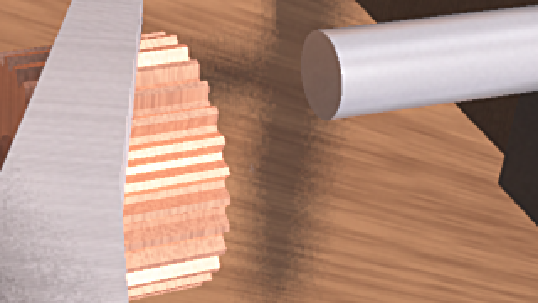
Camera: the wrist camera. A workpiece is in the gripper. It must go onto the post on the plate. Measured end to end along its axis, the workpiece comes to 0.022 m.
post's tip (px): (321, 75)
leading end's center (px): (176, 158)
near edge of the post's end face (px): (341, 71)
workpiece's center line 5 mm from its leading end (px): (140, 164)
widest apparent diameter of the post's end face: 91 px
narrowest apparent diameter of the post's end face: 40 px
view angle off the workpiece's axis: 69°
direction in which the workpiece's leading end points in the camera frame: [0.90, -0.11, 0.41]
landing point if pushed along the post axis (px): (333, 135)

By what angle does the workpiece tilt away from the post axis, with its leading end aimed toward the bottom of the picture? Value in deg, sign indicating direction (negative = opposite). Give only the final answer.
-1

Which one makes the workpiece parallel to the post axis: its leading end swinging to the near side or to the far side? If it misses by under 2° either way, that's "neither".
neither

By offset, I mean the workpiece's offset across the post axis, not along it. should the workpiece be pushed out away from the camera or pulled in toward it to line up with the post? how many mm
pushed out away from the camera, 1.2 mm

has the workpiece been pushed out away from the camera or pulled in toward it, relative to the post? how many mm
pulled in toward the camera, 1.2 mm
